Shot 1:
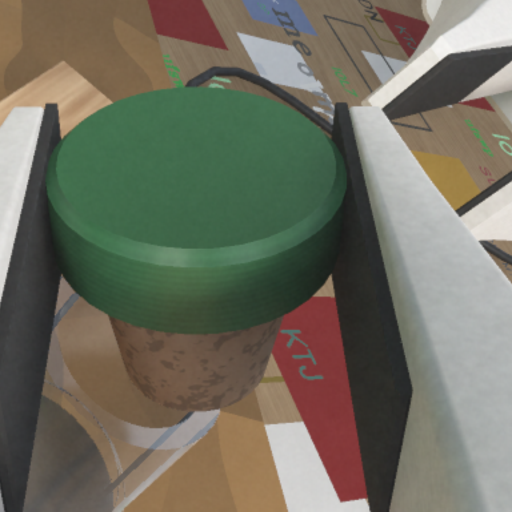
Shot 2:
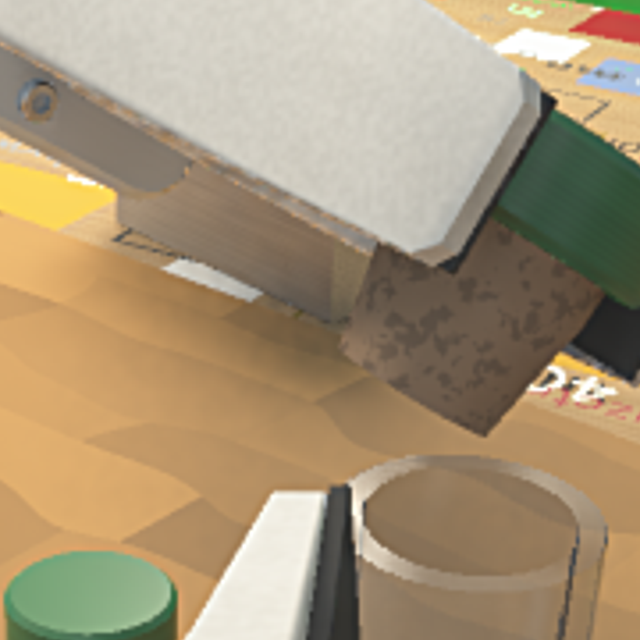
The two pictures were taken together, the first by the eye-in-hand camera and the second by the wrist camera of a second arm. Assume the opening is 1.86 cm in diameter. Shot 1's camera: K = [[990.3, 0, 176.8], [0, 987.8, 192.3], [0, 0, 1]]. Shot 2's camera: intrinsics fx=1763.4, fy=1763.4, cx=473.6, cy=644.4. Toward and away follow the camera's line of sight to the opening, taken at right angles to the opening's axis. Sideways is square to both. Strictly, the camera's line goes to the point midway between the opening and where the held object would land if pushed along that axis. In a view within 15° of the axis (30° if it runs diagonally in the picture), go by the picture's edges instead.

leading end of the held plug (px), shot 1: x=195, y=356
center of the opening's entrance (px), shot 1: x=133, y=352
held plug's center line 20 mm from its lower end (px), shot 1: x=195, y=198
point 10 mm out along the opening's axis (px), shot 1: x=181, y=300
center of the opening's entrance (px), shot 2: x=470, y=519
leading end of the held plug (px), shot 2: x=412, y=391
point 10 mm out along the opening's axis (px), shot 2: x=482, y=412
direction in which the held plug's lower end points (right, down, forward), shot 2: [-0.52, 0.84, 0.18]
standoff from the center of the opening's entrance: 9.7 mm
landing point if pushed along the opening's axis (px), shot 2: x=404, y=494
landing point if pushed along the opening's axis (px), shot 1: x=146, y=405
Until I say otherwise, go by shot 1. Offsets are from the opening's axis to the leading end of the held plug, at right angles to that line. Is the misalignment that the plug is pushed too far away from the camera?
No
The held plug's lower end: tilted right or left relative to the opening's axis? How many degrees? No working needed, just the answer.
right, 30°
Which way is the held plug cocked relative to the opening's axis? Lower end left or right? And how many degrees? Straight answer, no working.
right, 30°
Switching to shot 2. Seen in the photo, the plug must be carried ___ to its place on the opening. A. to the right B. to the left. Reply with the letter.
A
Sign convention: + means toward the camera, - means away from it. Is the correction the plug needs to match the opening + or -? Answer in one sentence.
The correction is +.
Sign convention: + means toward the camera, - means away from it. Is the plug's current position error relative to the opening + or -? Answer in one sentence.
The error is -.
